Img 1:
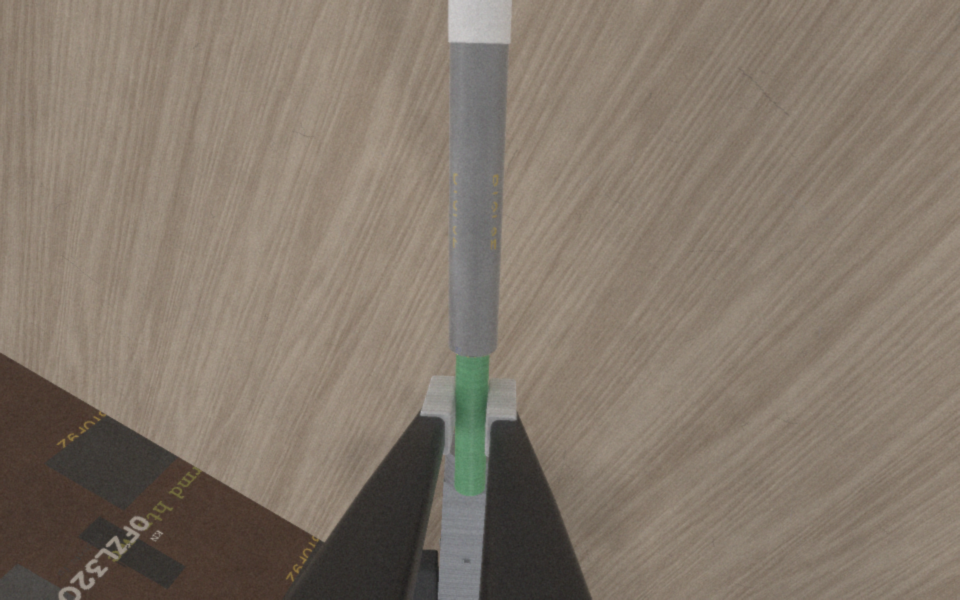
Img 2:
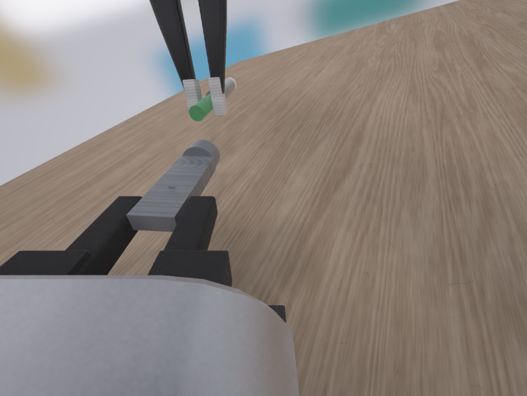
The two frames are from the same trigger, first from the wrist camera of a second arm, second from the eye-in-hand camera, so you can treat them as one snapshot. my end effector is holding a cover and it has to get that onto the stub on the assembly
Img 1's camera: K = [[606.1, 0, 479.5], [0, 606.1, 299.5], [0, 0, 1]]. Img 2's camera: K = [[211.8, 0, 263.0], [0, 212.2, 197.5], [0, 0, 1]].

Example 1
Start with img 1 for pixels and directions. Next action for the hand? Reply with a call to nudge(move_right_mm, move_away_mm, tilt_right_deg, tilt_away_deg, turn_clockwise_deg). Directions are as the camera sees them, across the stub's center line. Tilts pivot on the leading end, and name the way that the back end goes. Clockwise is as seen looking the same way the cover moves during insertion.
nudge(-1.6, -26.1, 3, 0, 0)
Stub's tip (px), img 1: (469, 485)
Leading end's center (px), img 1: (475, 445)
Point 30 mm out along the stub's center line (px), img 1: (468, 557)
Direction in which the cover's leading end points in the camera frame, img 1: [0.07, -0.92, -0.39]
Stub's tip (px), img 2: (196, 113)
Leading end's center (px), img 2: (204, 154)
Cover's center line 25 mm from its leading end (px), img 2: (192, 171)
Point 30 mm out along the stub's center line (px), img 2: (180, 127)
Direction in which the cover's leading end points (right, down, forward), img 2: [0.07, -0.57, 0.82]
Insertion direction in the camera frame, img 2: [0.03, -0.57, 0.82]
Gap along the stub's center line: 3.5 mm
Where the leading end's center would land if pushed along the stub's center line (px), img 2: (206, 152)
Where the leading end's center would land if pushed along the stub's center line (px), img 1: (475, 437)

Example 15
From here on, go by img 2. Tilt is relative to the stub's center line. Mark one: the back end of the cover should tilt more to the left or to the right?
right

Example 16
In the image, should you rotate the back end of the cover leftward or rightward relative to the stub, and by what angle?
Rightward, 2.7°

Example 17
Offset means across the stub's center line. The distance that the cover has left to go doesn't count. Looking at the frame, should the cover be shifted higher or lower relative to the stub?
Higher

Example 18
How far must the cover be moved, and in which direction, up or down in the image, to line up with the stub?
26.0 mm up
